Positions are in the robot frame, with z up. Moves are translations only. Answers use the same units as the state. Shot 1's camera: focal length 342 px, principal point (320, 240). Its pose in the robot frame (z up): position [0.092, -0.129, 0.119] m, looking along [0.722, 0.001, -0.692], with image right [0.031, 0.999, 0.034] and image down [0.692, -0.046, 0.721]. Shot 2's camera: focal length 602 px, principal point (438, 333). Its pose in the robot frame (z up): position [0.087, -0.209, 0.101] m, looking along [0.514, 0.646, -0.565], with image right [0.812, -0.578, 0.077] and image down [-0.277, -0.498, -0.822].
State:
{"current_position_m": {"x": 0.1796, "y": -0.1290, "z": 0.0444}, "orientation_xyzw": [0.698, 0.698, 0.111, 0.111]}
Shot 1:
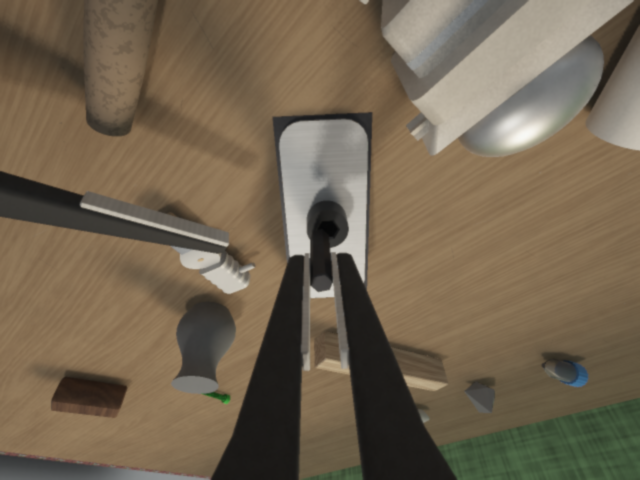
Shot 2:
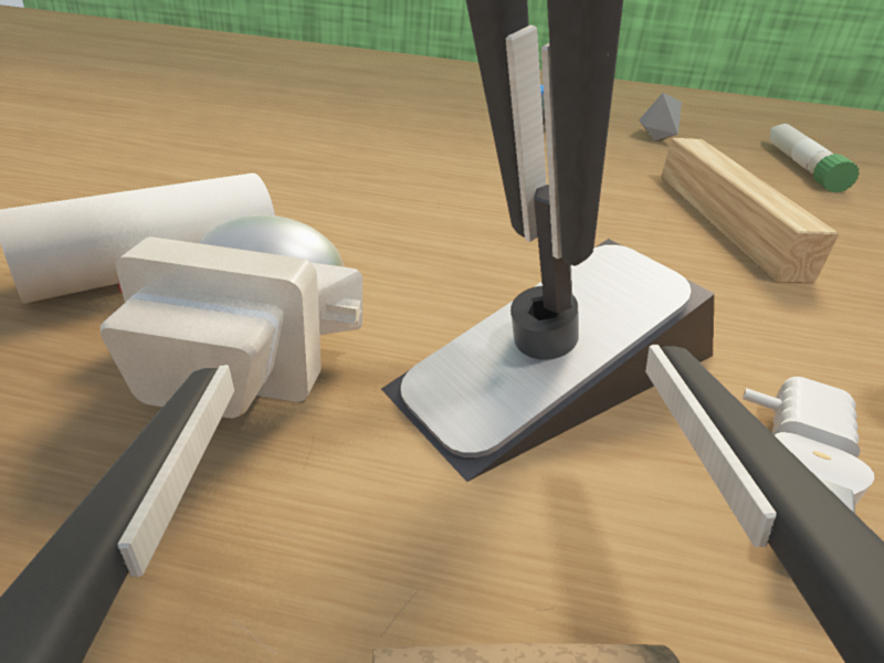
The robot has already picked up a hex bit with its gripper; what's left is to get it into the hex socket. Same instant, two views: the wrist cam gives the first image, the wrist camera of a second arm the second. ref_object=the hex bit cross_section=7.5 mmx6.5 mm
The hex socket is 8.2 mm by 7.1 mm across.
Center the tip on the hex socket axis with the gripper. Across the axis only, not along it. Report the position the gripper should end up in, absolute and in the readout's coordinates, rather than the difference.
{"x": 0.1780, "y": -0.1256, "z": 0.0439}
